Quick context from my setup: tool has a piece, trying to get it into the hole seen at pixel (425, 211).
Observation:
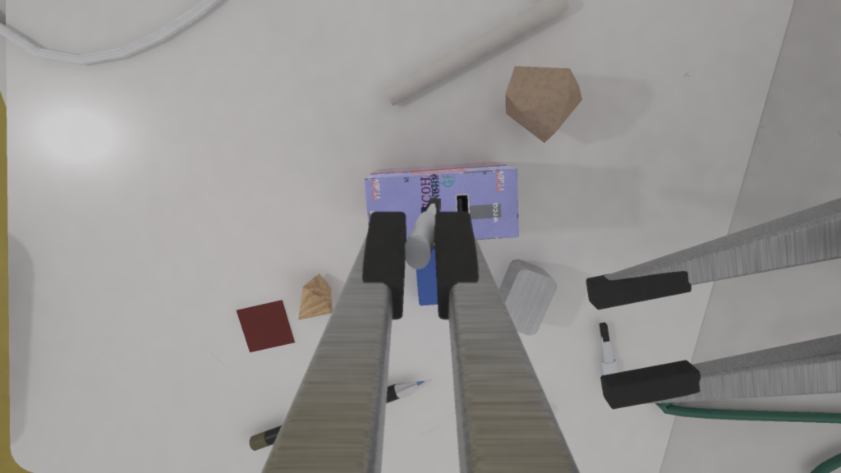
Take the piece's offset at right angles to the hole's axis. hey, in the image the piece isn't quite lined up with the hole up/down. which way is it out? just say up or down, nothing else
up
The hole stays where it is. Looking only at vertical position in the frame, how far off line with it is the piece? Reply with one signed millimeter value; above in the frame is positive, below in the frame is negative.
+8.7 mm
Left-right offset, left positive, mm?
-3.4 mm
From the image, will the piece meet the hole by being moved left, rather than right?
Yes
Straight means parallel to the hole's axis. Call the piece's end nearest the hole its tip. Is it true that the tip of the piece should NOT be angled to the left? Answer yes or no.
no
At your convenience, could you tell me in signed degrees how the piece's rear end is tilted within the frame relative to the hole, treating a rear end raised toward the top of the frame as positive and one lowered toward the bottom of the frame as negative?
-8.2°
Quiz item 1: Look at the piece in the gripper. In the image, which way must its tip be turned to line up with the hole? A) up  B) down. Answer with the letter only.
B
